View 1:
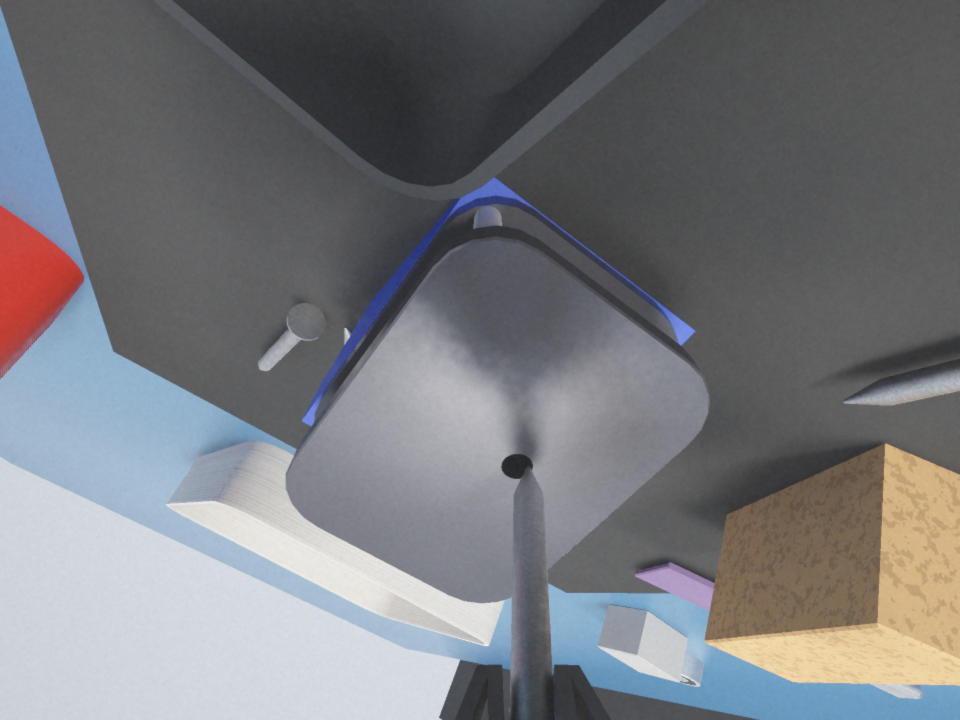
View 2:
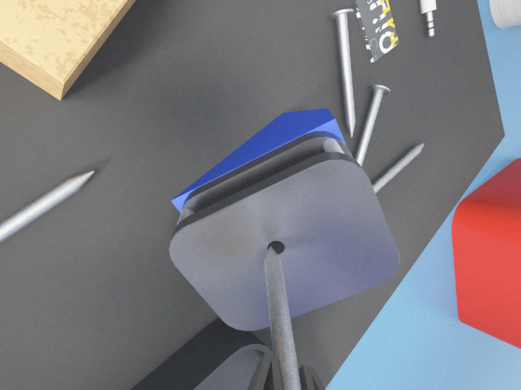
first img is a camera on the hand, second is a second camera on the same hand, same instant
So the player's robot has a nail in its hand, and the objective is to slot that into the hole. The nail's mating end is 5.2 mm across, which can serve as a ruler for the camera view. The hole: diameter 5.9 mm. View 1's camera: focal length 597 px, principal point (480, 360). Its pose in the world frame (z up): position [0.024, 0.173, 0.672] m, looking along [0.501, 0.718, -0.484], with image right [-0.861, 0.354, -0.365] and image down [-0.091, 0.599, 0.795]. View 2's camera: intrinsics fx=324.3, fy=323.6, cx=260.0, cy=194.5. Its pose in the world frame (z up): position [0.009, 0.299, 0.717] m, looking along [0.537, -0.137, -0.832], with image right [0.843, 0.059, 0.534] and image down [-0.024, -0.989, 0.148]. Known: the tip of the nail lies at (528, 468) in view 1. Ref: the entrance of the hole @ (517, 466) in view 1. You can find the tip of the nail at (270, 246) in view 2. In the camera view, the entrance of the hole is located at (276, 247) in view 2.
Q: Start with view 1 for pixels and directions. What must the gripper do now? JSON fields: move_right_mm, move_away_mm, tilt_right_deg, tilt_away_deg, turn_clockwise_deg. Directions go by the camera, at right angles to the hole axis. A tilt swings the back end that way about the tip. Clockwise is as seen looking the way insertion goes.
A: {"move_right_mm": -2.0, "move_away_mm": -0.2, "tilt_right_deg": 2, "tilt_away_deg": 0, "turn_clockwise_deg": 0}
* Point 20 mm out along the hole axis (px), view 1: (521, 548)
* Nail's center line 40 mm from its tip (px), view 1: (531, 670)
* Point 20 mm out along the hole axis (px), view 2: (280, 292)
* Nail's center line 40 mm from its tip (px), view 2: (284, 358)
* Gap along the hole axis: 0.4 mm
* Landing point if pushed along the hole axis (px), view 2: (270, 245)
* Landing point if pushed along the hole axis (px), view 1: (528, 466)
